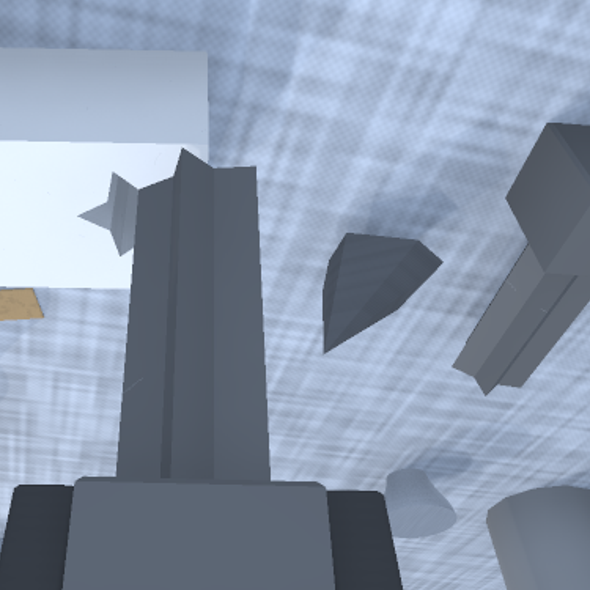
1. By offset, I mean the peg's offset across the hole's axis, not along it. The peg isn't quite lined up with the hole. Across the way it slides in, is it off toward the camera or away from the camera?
toward

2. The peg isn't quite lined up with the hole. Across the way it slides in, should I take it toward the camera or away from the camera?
away

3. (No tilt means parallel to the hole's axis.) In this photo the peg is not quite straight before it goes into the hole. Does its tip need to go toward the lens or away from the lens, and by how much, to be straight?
Away from the lens, 12°

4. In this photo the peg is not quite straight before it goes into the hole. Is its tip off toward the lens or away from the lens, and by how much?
Toward the lens, 12°

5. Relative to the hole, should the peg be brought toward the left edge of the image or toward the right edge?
It should be brought toward the left edge.

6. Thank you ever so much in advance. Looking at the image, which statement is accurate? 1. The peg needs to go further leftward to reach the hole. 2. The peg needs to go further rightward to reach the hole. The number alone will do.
1
